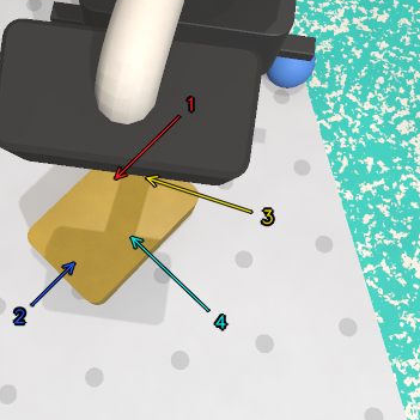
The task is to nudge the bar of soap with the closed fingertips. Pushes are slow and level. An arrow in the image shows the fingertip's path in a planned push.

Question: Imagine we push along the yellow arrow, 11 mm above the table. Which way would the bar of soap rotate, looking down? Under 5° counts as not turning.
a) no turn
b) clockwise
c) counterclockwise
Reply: c
